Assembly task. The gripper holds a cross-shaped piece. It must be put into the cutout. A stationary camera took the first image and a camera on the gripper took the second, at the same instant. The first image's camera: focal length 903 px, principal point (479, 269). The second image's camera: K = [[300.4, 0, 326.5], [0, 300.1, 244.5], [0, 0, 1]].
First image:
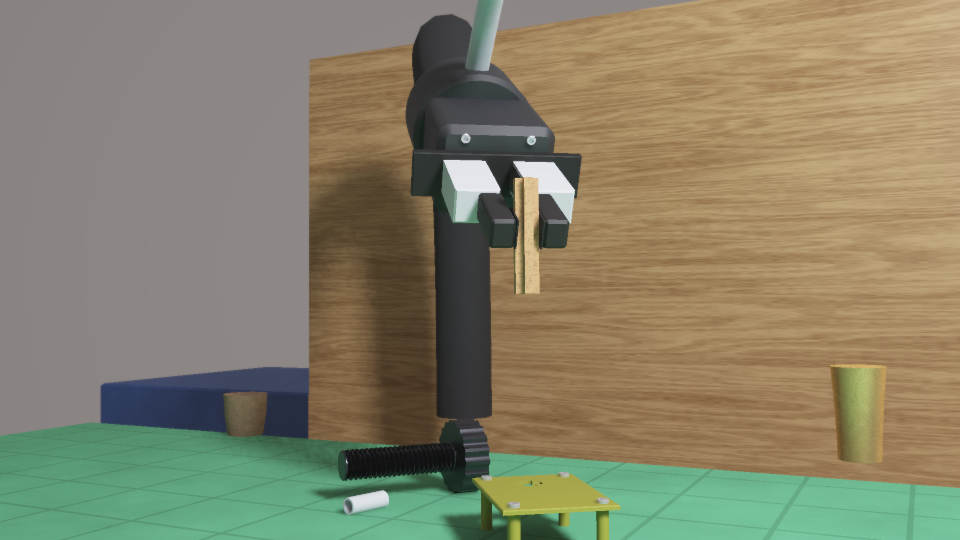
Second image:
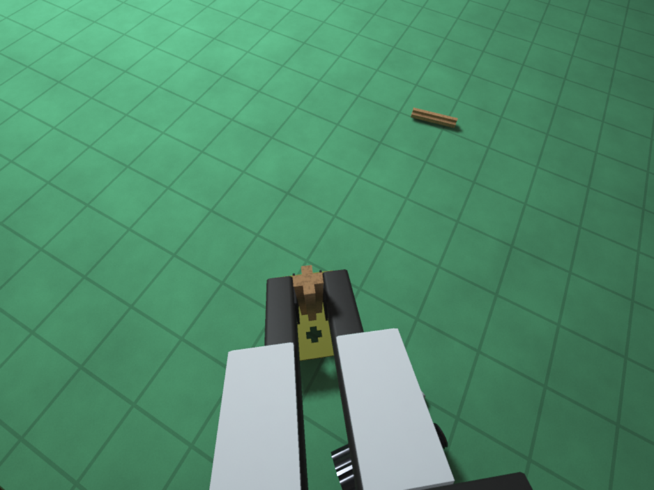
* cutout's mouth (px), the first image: (528, 483)
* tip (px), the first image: (526, 293)
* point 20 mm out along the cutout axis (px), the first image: (527, 437)
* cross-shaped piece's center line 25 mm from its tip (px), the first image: (526, 237)
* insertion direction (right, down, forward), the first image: [0.01, 1.00, -0.04]
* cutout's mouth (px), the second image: (314, 334)
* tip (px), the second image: (311, 310)
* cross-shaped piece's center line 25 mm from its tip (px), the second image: (310, 297)
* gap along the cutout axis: 83 mm
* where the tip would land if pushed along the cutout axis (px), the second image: (314, 333)
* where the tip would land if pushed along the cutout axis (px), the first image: (528, 483)

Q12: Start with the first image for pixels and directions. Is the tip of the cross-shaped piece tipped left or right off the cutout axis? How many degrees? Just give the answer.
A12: 0.0°

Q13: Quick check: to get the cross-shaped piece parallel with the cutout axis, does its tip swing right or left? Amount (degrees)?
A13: 0.0°
